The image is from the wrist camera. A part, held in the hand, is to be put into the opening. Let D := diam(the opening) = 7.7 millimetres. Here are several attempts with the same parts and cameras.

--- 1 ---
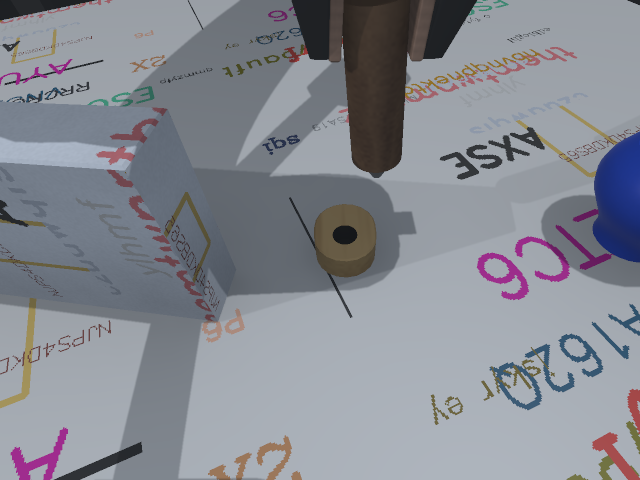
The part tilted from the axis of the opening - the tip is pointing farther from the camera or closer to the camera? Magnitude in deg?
farther, 0.7°

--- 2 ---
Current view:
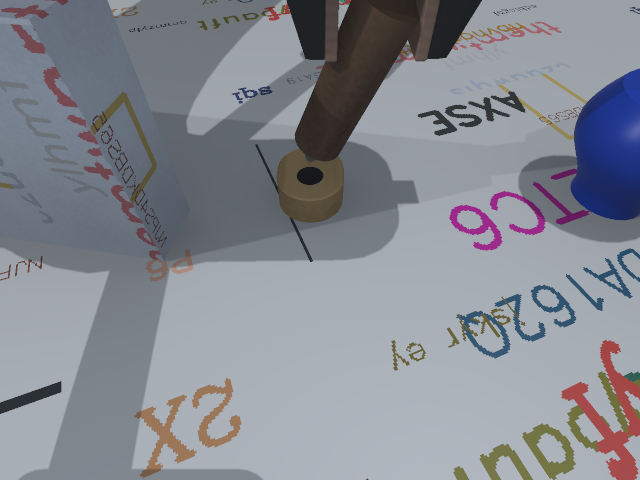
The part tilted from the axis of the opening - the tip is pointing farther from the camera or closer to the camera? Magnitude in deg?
farther, 9.4°
